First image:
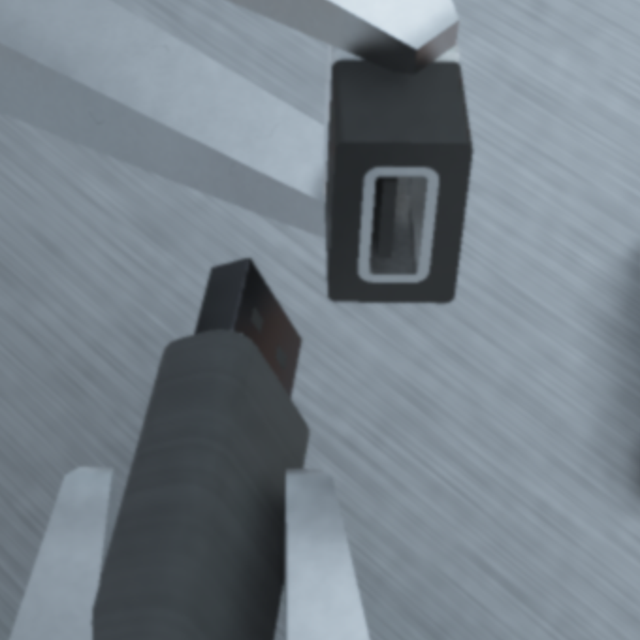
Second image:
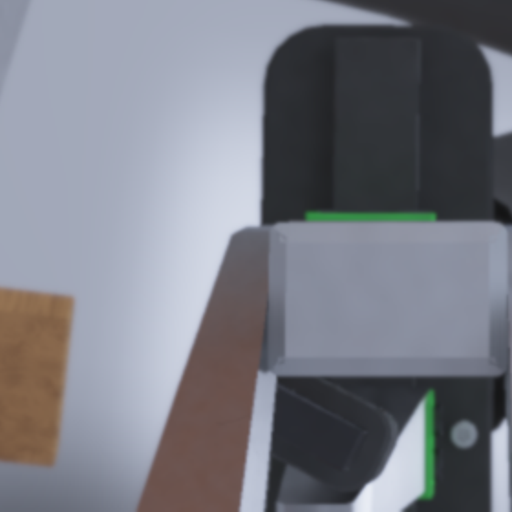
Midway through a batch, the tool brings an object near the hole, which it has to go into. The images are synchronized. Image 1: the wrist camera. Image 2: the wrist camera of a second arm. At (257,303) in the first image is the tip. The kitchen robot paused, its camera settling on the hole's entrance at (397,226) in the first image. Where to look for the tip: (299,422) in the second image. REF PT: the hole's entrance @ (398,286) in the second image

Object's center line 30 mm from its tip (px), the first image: (203,545)
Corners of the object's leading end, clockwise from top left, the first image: (209,265), (250,254), (303,339), (264,348)
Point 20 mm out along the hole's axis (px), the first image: (410,378)
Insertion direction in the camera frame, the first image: [0.01, -0.67, 0.74]
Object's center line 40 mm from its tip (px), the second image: (329,426)
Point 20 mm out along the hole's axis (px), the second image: (405,277)
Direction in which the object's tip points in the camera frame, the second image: [0.01, -0.27, -0.96]
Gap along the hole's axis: 1 mm
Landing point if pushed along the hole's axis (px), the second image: (299,423)
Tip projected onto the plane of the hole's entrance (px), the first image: (257,298)
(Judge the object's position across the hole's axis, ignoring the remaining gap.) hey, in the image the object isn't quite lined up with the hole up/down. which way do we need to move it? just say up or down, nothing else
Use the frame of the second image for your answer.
up
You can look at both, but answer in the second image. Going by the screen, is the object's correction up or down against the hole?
The correction is up on the screen.
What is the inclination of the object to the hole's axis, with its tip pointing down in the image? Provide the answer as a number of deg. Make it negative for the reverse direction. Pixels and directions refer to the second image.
-8
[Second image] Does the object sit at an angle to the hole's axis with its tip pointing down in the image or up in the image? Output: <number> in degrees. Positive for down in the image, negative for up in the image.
-8
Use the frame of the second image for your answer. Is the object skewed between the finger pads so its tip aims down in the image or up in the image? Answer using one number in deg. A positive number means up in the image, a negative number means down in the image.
+8
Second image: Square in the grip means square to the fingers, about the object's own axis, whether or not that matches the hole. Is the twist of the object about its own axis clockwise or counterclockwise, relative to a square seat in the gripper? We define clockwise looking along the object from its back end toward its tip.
Counterclockwise
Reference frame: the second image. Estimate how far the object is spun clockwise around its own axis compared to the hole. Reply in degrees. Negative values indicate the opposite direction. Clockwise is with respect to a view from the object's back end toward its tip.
-27
